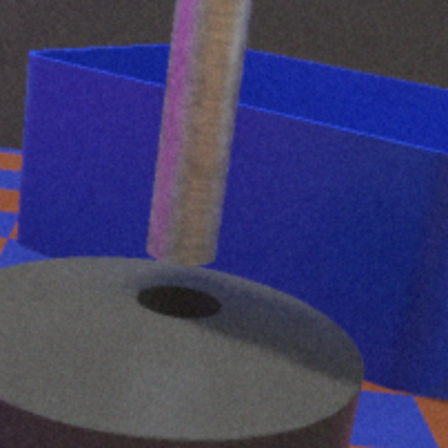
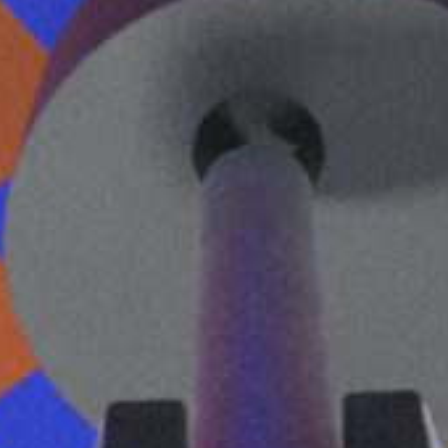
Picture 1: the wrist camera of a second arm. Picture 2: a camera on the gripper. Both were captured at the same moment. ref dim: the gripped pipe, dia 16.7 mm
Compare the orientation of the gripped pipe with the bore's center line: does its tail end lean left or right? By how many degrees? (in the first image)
0 deg

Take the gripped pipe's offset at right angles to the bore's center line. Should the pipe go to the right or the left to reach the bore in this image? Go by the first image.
The right

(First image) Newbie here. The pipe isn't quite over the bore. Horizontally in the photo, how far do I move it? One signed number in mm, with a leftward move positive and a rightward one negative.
-1.1 mm

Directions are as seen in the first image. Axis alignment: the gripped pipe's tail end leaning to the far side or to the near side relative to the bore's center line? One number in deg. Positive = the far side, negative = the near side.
0
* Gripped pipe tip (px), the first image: x=181, y=253
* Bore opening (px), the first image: x=179, y=301
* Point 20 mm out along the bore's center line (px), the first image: x=189, y=224
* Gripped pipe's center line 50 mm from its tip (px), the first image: x=208, y=43
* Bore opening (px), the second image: x=258, y=153
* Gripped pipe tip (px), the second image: x=256, y=194
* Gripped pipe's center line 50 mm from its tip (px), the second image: x=262, y=370
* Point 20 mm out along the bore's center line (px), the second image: x=260, y=208
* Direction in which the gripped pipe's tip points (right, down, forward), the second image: [-0.03, -0.50, 0.86]
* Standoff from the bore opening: 1.27 cm
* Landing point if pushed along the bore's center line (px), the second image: x=255, y=159
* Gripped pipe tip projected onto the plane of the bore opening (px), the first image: x=174, y=301
